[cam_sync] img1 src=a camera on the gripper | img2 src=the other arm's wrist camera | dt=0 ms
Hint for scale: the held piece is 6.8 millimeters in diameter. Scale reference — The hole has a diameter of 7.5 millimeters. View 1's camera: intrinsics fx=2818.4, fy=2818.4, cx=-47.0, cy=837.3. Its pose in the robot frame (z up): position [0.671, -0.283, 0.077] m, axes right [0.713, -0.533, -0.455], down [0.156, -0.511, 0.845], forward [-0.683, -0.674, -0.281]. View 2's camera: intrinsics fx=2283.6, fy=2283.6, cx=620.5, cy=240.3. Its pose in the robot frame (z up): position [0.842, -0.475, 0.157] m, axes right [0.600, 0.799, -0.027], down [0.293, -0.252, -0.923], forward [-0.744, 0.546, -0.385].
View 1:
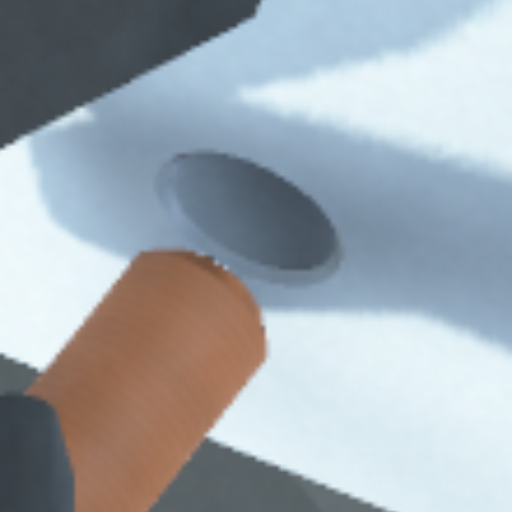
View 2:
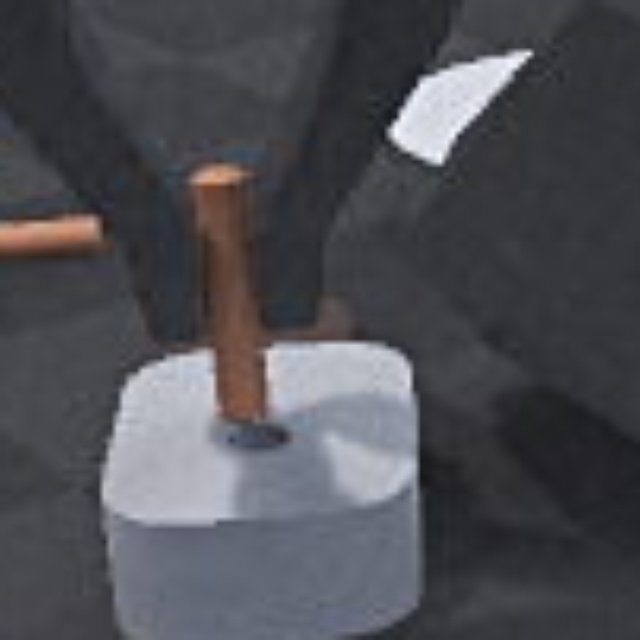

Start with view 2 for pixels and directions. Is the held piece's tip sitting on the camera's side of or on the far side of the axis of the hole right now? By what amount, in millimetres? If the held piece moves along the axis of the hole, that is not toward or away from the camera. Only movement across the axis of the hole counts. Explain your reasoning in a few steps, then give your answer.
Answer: View 2: tip at [245, 419], hole at [260, 437]
View 1: tip at [214, 290], hole at [248, 220]
Let g be the gap along the axis, d the offset away from view 2's camera, and s the offset to the right in view 2
s ≈ -1.7 mm
In view 2 it looks 2.5 mm out along the axis: 0.89 g + 0.45 d = 2.5
In view 1 it looks 0.2 mm across the axis (right is positive): -0.94 d - 0.35 s = 0.2
Solving: g = 2.6 mm, d = 0.4 mm
Answer: 0.4 mm to the far side

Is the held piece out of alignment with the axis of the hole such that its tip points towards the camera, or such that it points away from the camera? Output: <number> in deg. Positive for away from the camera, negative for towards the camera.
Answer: -10
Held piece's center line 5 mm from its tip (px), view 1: [143, 380]
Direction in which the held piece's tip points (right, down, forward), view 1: [0.60, -0.77, 0.21]
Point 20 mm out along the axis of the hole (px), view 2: [246, 298]
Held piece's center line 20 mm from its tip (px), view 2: [228, 272]
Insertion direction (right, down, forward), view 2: [0.03, 0.92, 0.38]
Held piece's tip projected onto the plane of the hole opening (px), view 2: [247, 437]
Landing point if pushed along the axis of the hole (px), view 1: [241, 240]

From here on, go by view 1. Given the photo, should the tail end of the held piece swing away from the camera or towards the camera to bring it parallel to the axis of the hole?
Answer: Towards

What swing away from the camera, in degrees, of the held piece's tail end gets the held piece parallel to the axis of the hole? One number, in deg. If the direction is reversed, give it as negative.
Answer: -4
